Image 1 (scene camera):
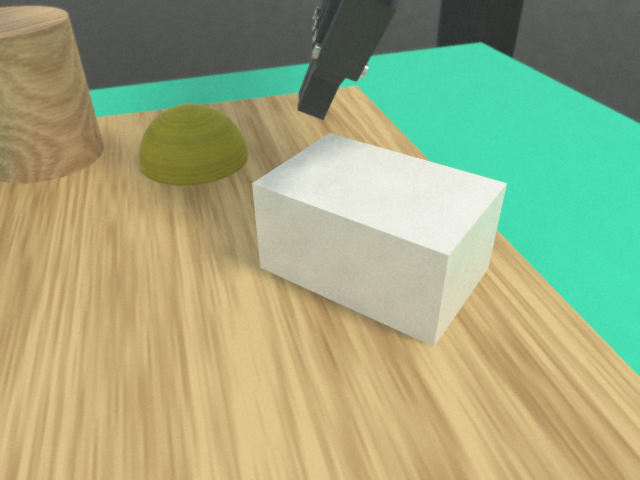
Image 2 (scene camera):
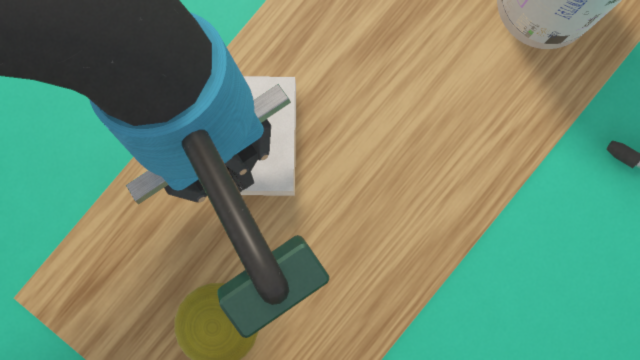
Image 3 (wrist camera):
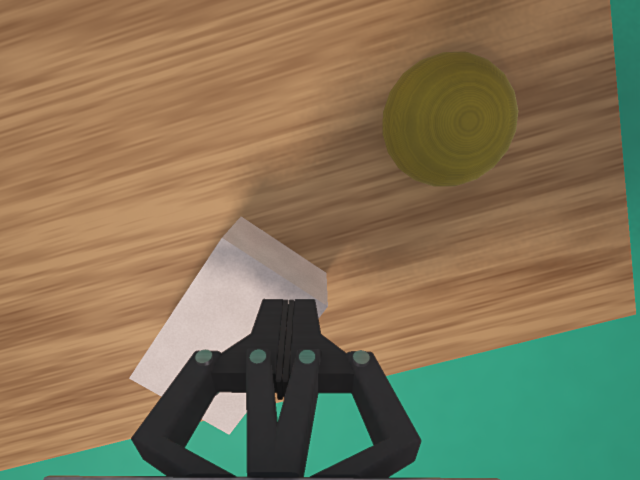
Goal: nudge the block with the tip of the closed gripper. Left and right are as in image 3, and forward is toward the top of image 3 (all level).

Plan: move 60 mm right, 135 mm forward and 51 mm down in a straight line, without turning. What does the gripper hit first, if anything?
The cylinder
